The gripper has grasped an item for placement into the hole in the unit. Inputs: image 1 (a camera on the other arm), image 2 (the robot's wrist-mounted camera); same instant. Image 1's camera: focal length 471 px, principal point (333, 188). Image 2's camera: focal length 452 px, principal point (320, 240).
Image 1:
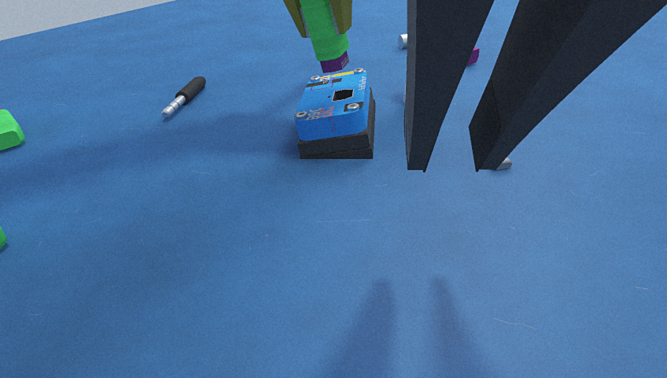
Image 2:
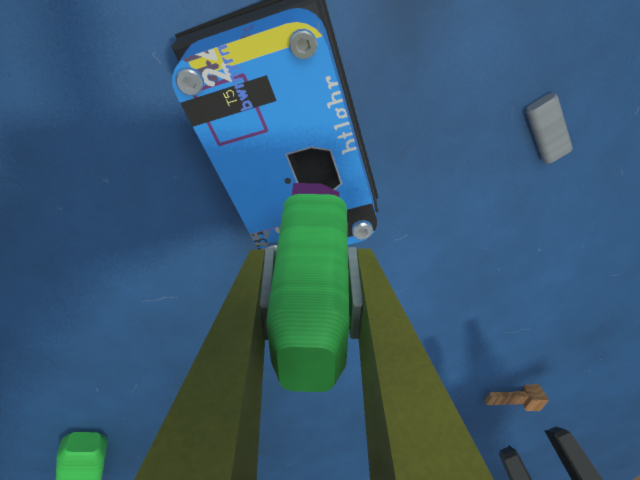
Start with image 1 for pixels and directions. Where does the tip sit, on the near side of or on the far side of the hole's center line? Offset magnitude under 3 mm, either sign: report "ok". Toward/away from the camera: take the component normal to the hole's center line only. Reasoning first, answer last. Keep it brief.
Image 1: tip at (337, 66), hole at (343, 94)
Image 2: tip at (316, 208), hole at (315, 172)
Let g be the gap along the axis, d the offset away from image 1's camera, and s the offset to the right in image 1
s ≈ 0.0 mm
In image 1 it looks 16.8 mm out along the axis: 0.94 g + 0.35 d = 16.8
In image 2 it looks 9.4 mm out along the axis: 0.53 g - 0.77 d - 0.37 s = 9.4
Solving: g = 17.8 mm, d = 0.1 mm
So: ok
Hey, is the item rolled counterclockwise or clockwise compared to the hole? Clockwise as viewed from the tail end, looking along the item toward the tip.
Clockwise
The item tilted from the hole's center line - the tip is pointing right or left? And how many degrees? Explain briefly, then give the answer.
Tip at (337, 66)
30 mm back along its center line: (323, 16)
If it were straight, that would be at (326, 16)
The difference has a component of 2.8 px left
At about 1.75 px/mm, that's 2.8 / 1.75 = 1.6 mm
Its tail end leans asin(1.6 / 30) = 3° that way, so its tip points right
So: 3° right
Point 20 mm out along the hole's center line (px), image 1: (336, 63)
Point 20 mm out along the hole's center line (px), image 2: (316, 213)
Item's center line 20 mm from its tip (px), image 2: (313, 260)
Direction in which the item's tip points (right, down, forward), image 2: [0.03, -0.67, 0.75]
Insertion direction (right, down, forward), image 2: [-0.02, -0.65, 0.76]
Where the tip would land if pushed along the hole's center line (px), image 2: (315, 172)
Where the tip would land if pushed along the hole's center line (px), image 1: (343, 94)
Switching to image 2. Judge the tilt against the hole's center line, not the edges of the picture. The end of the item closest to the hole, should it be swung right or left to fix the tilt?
It should be swung left.
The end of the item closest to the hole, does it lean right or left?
It leans right.
